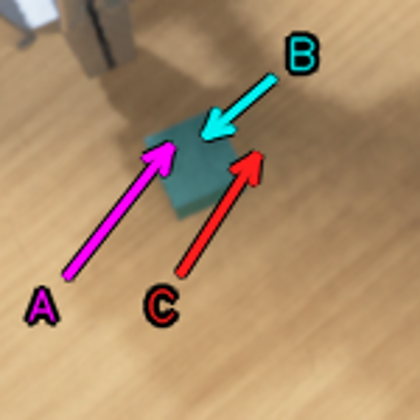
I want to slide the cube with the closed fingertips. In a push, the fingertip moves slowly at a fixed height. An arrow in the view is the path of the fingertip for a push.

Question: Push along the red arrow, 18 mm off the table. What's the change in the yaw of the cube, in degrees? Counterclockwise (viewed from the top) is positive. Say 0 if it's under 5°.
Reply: 22
